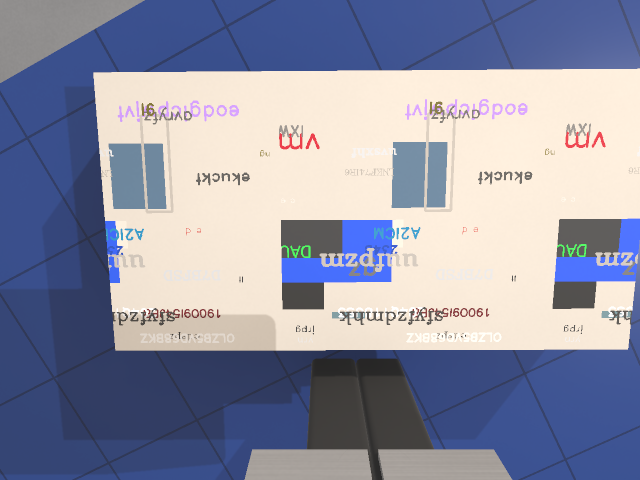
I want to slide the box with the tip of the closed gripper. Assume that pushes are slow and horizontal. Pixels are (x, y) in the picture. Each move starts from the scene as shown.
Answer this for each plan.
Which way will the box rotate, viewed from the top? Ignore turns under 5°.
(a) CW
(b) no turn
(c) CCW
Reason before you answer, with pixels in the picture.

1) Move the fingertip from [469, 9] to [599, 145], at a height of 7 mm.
Center of mass: [367, 211]
Looking along the push, its line passes 60 mm left of the center of mass.
Pushing on the left turns it clockwise.
Answer: a

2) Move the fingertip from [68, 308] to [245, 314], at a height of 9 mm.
Center of mass: [367, 211]
Looking along the push, its line passes 33 mm right of the center of mass.
Pushing on the right turns it counterclockwise.
Answer: c

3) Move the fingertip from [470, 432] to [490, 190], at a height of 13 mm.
Center of mass: [367, 211]
Looking along the push, its line passes 35 mm right of the center of mass.
Pushing on the right turns it counterclockwise.
Answer: c
